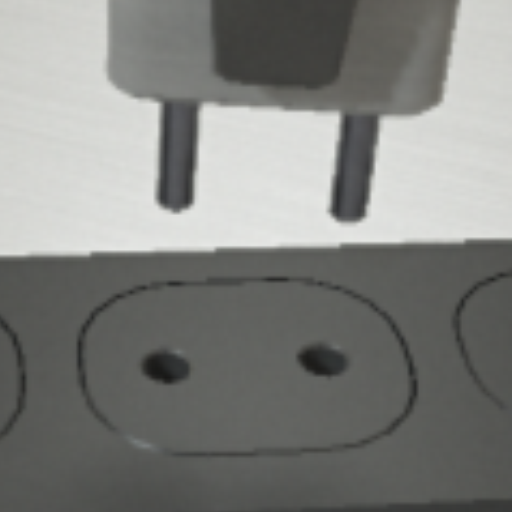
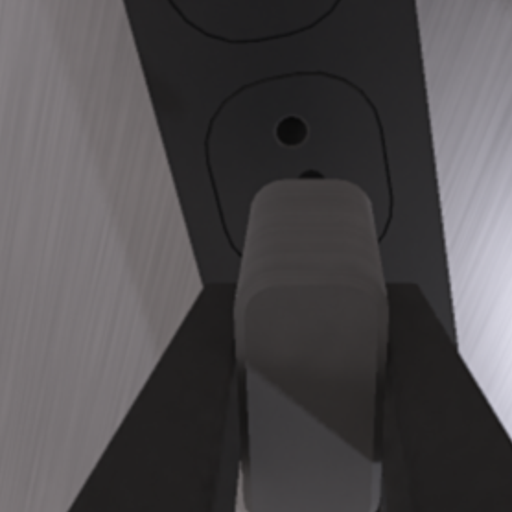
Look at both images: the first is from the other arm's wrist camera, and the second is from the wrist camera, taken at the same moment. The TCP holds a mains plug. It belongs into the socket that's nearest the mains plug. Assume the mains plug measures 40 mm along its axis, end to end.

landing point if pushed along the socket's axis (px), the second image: (301, 181)
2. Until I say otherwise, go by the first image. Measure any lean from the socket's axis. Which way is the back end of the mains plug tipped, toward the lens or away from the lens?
Away from the lens
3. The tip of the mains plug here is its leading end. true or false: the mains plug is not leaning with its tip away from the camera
true
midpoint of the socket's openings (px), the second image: (301, 180)
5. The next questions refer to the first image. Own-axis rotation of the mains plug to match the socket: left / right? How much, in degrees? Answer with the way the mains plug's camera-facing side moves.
10 degrees right
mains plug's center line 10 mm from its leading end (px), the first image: (268, 129)
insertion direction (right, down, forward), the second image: [-0.08, -0.38, 0.92]
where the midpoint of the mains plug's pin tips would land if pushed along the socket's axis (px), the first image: (244, 362)
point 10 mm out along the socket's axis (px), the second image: (305, 203)
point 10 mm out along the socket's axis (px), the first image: (253, 296)
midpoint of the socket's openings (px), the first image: (245, 362)
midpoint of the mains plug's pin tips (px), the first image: (260, 210)
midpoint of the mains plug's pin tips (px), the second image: (311, 237)
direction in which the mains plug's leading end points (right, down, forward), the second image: [0.00, -0.39, 0.92]
